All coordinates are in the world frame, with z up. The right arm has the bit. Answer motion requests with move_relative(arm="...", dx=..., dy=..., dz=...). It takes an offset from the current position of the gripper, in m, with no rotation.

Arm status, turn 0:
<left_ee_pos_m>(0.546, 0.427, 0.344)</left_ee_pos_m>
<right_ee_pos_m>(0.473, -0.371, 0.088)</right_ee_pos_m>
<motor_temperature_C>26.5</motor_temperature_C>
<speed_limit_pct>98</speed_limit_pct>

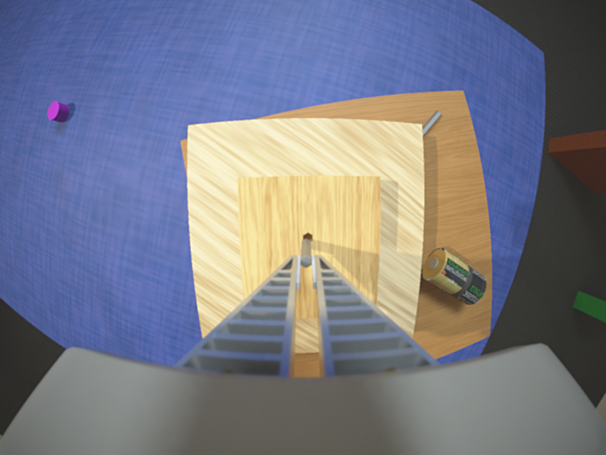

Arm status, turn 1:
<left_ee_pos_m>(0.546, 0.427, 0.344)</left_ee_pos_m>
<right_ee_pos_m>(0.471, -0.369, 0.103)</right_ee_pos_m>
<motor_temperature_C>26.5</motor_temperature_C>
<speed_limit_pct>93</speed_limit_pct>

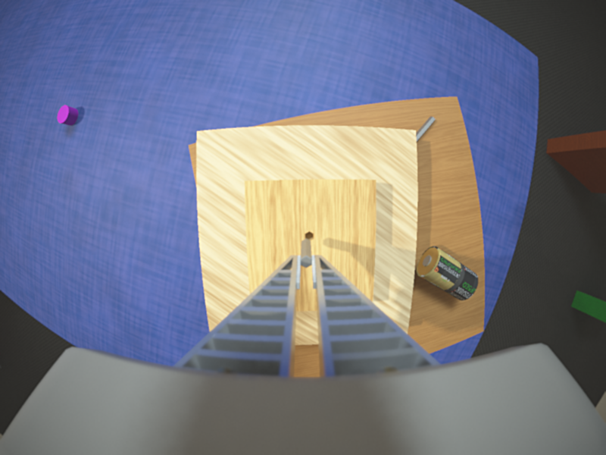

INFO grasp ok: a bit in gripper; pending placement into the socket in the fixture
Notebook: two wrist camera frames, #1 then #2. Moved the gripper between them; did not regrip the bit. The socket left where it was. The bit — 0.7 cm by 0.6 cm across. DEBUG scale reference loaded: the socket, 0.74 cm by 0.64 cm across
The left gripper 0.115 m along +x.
move_relative(arm="left", dx=0.115, dy=0.000, dz=0.000)
